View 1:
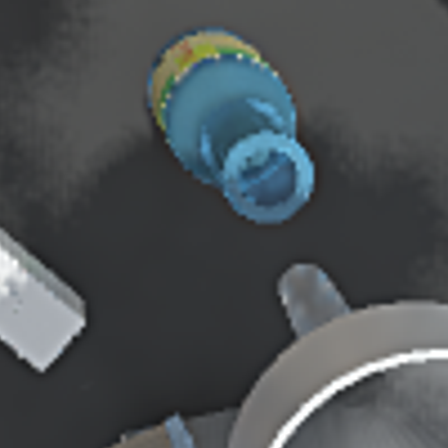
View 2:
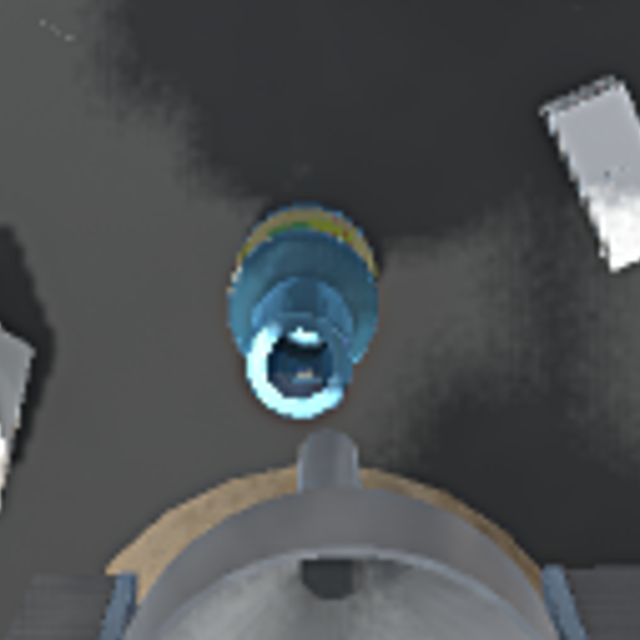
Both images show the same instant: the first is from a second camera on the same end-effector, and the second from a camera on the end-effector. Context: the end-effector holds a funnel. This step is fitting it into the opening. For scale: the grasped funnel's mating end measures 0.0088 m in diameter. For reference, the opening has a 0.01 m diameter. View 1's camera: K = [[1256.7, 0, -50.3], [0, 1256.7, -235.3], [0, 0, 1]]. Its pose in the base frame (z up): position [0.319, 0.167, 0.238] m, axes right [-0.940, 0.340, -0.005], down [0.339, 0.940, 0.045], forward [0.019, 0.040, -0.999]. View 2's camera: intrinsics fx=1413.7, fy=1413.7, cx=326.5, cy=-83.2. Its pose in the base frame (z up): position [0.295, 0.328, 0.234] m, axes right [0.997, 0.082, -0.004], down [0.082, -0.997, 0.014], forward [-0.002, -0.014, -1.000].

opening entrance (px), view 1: (268, 178)
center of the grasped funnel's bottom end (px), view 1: (304, 288)
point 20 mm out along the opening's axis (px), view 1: (300, 227)
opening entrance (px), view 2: (299, 365)
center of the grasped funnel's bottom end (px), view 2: (327, 457)
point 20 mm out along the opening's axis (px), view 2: (295, 415)
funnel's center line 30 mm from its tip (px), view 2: (334, 591)
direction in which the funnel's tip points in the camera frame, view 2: [-0.02, -0.06, 1.00]
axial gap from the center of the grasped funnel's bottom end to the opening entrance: 0.0354 m
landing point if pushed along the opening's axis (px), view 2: (328, 361)
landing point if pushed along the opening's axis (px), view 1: (246, 191)

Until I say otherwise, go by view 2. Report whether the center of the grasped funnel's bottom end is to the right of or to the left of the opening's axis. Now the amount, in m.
right, 0.0042 m

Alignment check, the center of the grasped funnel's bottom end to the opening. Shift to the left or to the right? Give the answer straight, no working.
left

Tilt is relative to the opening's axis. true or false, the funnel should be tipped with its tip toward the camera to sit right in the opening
false

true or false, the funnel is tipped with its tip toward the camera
true

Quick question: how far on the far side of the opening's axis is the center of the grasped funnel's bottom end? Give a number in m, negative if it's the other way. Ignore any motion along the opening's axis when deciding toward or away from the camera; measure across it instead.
-0.0008

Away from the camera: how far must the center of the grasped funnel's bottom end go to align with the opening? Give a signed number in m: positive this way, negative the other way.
0.0008
